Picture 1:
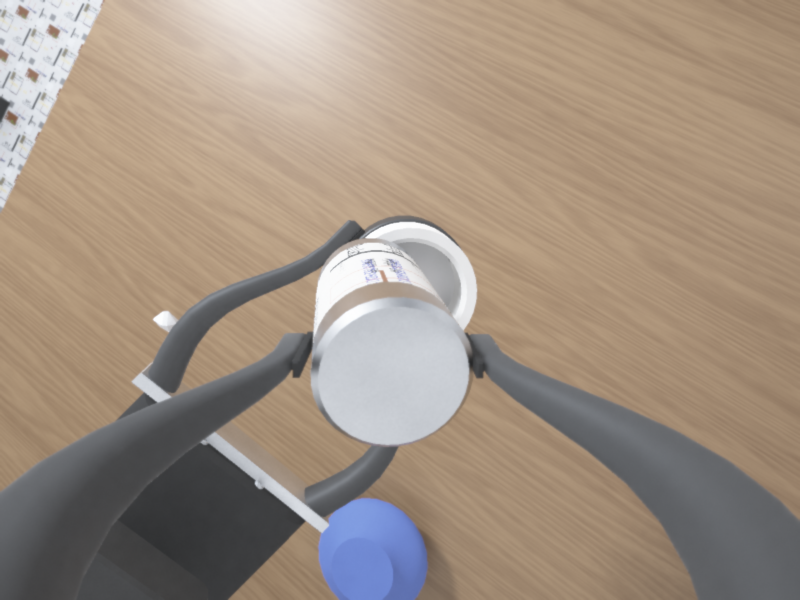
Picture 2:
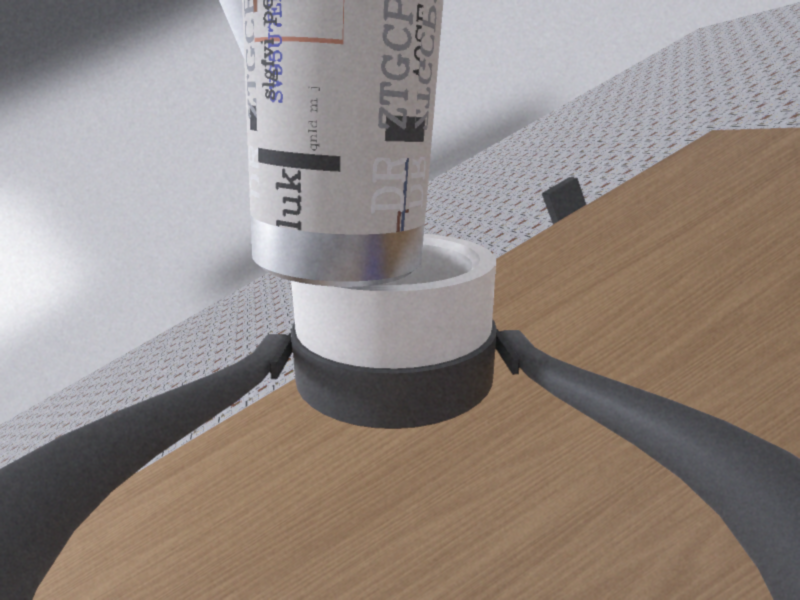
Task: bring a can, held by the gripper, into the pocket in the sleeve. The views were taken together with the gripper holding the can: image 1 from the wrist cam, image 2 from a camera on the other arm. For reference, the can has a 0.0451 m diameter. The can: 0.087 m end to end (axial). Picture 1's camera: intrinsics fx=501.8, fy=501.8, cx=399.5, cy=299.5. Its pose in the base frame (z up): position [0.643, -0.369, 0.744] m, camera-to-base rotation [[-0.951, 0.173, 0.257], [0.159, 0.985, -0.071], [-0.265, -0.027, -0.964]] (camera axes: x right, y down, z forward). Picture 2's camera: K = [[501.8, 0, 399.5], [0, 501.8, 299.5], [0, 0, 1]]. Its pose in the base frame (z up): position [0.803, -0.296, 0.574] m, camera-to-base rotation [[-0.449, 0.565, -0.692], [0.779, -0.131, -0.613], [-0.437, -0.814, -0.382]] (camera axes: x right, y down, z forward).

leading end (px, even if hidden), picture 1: [370, 288]
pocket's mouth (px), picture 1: [410, 294]
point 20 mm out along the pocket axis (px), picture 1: [415, 307]
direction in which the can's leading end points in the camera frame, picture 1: [-0.13, -0.30, 0.94]
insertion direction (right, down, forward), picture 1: [-0.08, -0.26, 0.96]
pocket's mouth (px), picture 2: [393, 256]
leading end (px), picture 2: [338, 261]
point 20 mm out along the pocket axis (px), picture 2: [392, 187]
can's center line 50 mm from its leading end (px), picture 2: [343, 59]
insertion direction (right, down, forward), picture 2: [0.01, 0.93, 0.36]
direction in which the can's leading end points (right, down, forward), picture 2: [-0.07, 0.94, 0.35]
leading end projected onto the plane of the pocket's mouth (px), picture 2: [338, 267]
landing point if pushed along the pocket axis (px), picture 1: [369, 287]

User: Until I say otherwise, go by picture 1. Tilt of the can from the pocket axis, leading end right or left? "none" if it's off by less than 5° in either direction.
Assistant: none

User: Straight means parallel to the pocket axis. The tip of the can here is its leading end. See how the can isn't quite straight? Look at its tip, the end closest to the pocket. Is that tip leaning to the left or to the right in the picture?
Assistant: Left

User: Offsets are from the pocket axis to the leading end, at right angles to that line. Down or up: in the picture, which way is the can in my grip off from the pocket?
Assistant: up

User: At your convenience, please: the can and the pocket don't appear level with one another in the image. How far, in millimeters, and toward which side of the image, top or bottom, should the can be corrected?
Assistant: Toward the bottom, 3.7 mm

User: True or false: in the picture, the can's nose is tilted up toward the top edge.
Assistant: True

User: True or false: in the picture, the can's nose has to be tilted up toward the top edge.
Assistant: False

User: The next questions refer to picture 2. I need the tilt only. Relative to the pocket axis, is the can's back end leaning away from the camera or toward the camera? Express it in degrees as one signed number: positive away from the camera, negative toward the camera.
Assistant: 0
